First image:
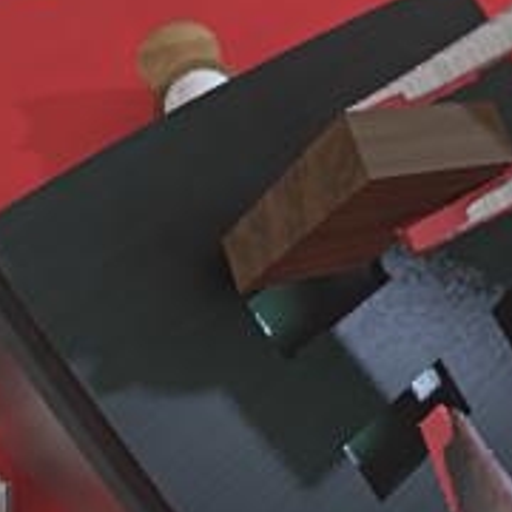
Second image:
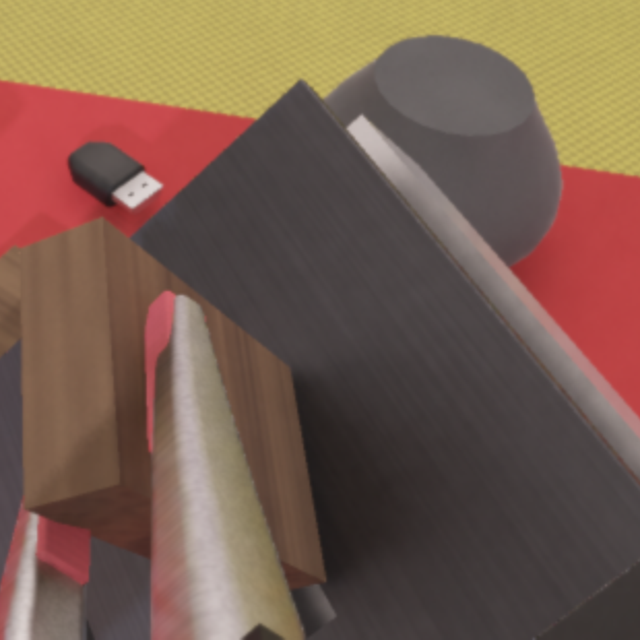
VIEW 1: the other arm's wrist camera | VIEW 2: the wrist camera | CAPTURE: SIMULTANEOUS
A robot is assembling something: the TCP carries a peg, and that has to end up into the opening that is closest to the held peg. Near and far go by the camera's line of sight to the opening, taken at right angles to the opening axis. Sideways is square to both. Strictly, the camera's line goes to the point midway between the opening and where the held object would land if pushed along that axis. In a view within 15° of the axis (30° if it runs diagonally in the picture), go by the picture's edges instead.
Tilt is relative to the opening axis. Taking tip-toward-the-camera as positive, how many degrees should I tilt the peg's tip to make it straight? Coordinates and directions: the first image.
2.1 degrees
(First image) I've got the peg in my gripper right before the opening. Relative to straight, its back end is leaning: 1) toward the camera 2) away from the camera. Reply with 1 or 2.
1
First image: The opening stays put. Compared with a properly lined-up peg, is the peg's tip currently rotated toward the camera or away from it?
The tip is rotated 2.1° away from the camera.
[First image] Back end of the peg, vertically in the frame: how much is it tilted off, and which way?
7.1°, up
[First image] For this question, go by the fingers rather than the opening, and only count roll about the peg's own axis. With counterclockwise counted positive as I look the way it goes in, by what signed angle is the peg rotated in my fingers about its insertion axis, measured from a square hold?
-20.9°
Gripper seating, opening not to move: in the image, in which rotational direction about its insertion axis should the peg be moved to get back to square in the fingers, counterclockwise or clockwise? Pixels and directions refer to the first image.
Counterclockwise
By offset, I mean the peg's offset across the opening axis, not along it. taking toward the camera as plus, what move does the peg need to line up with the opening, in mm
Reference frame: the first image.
-4.8 mm
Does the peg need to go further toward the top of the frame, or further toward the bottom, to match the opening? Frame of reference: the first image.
Further toward the bottom
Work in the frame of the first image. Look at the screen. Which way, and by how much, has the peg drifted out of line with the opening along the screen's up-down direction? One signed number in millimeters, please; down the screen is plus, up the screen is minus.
-11.1 mm
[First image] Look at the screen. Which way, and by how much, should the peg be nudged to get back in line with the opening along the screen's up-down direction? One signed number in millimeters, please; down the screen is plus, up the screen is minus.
+11.1 mm
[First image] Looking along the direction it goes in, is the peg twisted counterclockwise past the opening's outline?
No.
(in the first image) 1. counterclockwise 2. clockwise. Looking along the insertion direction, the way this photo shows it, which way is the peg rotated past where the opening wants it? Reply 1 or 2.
2
